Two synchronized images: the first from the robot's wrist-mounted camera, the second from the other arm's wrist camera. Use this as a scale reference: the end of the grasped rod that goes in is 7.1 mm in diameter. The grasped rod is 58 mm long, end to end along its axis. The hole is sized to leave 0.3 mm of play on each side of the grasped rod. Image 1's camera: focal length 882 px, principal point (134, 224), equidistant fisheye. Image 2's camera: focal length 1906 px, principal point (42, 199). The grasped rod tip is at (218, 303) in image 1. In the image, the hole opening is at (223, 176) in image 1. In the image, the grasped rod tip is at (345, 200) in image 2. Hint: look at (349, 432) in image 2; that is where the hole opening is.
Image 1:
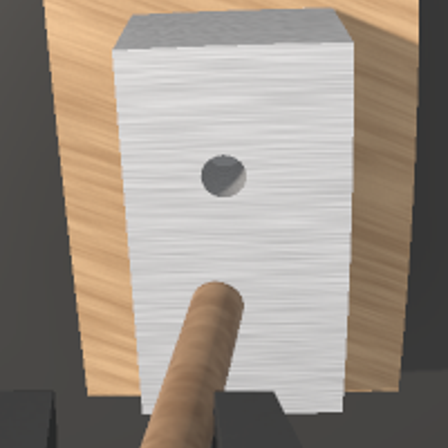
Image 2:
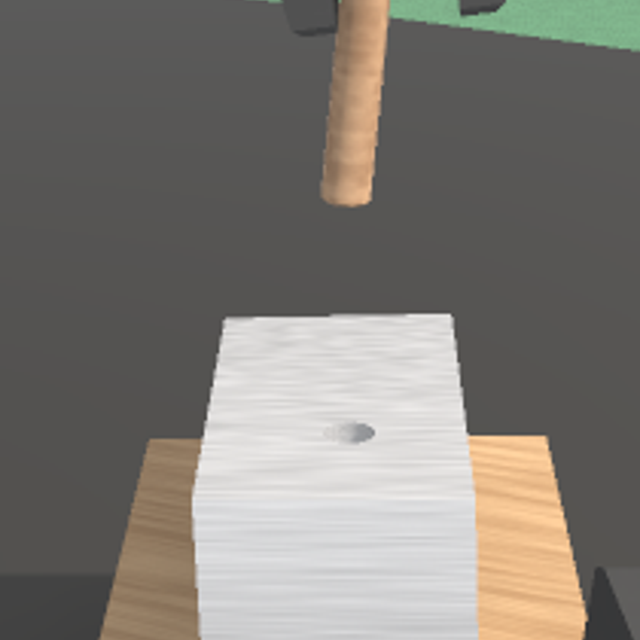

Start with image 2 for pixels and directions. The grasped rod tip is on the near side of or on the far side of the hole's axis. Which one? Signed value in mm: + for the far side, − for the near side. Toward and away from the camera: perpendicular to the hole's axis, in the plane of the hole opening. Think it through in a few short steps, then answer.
Image 2: tip at (345, 200), hole at (349, 432)
Image 1: tip at (218, 303), hole at (223, 176)
Let g be the gap along the axis, d the offset away from image 2's camera, and s the offset to the right in image 2
s ≈ 0.6 mm
In image 2 it looks 33.7 mm out along the axis: 0.91 g + 0.41 d = 33.7
In image 1 it looks 17.0 mm out along the axis: 0.36 g + 0.93 d + 0.07 s = 17.0
Solving: g = 34.9 mm, d = 4.7 mm
Answer: 4.7
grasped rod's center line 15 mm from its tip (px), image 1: (199, 366)
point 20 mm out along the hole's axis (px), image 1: (222, 225)
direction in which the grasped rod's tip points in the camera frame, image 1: [0.23, -0.43, 0.87]
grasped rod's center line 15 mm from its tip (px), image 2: (354, 101)
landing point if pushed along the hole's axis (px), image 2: (353, 420)
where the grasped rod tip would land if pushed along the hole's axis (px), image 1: (221, 201)

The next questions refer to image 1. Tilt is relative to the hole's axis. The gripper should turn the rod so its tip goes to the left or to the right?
So the tip goes to the left.

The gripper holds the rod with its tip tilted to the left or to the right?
The tip is tilted to the right.

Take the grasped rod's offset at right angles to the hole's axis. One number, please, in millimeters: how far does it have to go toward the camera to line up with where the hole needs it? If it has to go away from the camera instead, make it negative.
+4.6 mm

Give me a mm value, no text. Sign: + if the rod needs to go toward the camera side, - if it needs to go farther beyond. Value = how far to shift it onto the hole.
4.6
